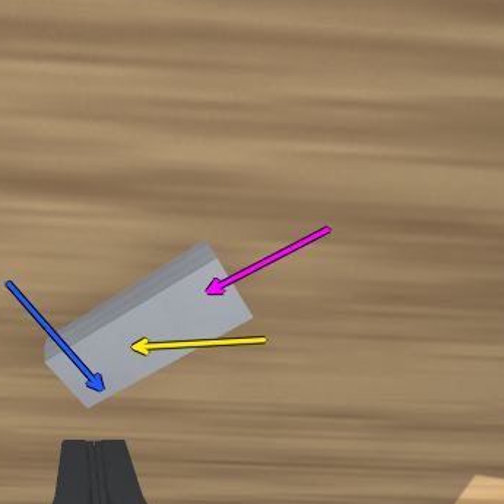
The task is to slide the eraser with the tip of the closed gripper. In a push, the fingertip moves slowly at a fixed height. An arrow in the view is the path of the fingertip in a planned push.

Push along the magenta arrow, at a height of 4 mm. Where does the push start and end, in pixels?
From [327, 229] to [209, 291]

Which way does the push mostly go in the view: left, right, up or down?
left

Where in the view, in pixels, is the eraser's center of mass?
[142, 329]

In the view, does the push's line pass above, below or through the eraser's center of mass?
Through it

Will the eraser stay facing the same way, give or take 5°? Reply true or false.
true
